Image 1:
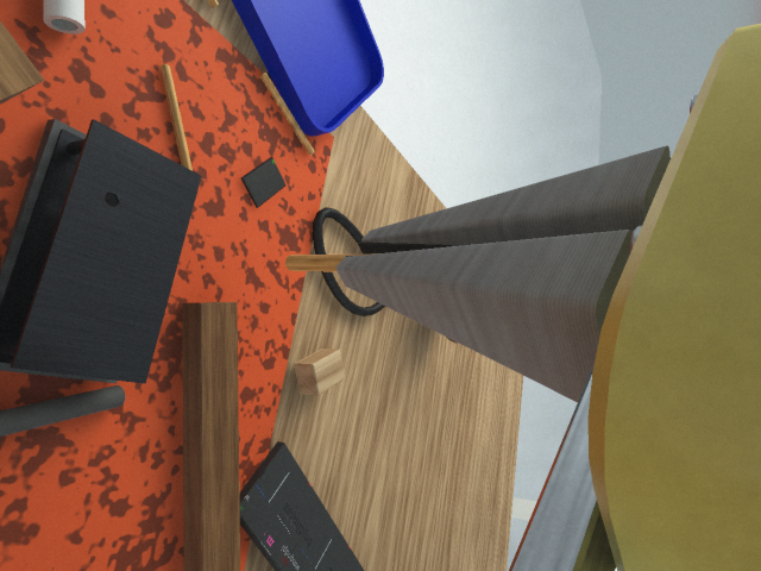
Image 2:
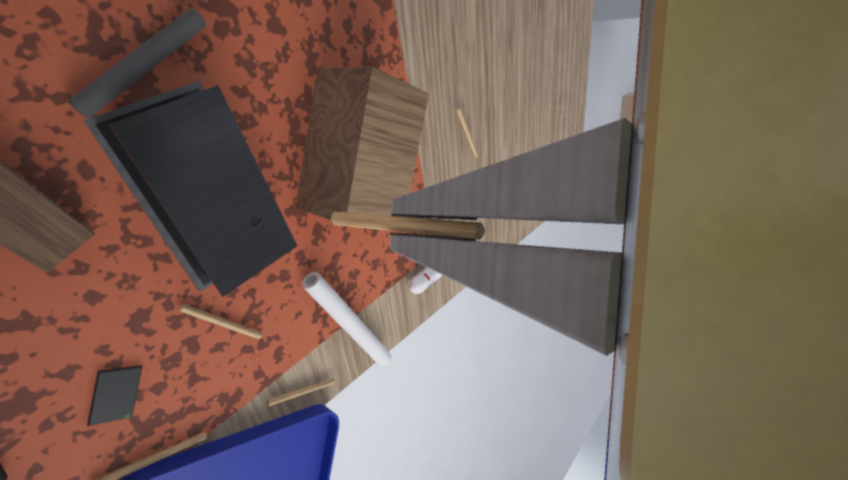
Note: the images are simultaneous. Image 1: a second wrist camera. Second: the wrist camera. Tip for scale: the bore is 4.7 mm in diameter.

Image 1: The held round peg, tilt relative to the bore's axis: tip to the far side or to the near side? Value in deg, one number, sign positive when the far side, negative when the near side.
7

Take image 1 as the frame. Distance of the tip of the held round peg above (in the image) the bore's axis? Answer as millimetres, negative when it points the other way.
-23.1
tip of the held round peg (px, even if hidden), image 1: [290, 262]
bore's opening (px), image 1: [112, 199]
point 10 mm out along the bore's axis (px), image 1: [127, 197]
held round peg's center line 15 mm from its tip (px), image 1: [328, 262]
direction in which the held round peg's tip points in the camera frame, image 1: [-0.76, -0.02, 0.65]
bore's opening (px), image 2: [256, 221]
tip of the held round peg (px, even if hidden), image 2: [335, 218]
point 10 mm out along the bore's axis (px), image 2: [265, 224]
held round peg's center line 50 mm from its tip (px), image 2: [465, 229]
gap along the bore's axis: 88.9 mm
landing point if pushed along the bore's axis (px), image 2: [220, 190]
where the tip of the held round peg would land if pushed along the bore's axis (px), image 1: [115, 262]
